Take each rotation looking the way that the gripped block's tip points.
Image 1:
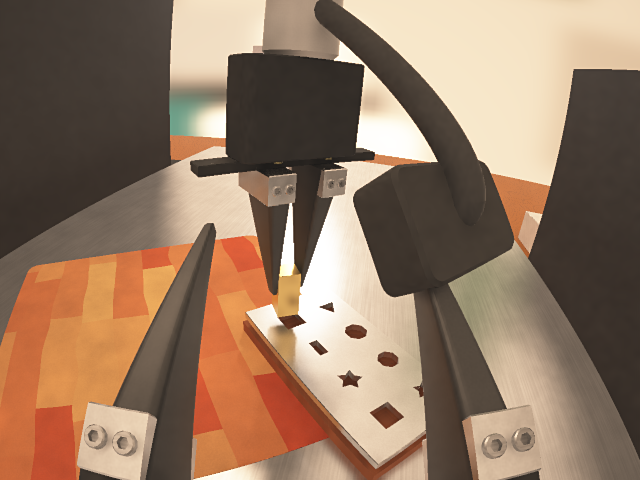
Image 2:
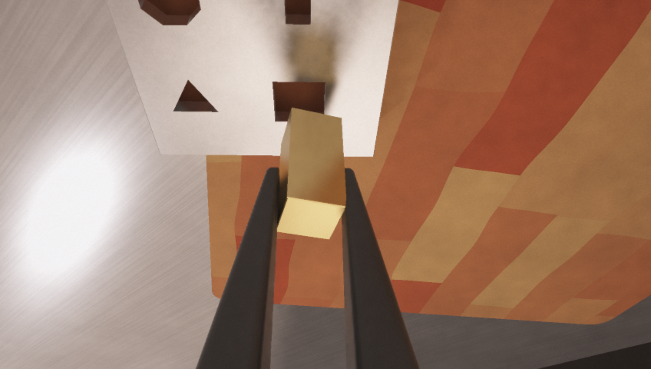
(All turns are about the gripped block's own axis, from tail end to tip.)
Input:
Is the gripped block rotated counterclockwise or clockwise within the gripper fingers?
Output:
clockwise
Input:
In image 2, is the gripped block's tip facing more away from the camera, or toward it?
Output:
away
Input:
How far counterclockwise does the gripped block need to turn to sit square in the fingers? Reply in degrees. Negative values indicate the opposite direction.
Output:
+14
